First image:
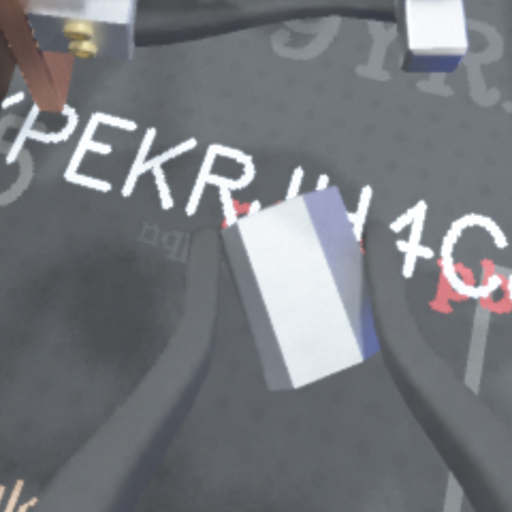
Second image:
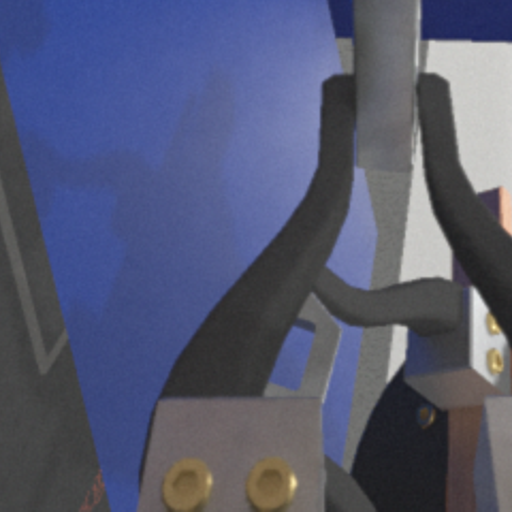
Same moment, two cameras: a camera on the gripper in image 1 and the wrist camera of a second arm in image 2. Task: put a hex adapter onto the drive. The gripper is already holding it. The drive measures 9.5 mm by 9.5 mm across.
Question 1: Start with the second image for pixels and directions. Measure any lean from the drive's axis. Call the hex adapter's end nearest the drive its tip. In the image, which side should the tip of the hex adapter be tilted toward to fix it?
Left
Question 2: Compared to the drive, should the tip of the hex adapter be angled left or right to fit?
Left.
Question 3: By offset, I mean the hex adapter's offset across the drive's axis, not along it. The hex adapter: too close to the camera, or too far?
Too close
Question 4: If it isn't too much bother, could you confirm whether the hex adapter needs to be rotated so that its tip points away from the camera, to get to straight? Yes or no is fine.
Yes
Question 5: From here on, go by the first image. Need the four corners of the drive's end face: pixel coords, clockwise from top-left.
[413, 54], [464, 54], [453, 72], [405, 72]
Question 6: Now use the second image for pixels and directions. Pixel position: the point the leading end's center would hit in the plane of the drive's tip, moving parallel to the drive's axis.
[269, 286]
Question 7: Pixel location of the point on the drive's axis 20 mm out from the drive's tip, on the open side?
[384, 214]
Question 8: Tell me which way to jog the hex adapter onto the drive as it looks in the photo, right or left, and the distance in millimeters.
Right, 20 millimeters
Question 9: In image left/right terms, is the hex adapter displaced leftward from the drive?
Yes
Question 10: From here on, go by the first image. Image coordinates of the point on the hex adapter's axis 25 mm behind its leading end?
[332, 363]
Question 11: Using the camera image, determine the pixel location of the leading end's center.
[276, 208]
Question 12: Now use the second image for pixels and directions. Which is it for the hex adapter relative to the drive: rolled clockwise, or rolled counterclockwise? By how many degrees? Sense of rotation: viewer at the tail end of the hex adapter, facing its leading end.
counterclockwise, 9°
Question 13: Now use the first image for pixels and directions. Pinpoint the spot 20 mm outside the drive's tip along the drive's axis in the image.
[446, 189]
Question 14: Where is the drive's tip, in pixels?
[434, 63]
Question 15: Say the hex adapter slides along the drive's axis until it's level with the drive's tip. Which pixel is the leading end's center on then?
[275, 95]
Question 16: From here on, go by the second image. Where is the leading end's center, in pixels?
[279, 347]
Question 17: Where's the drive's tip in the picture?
[385, 149]
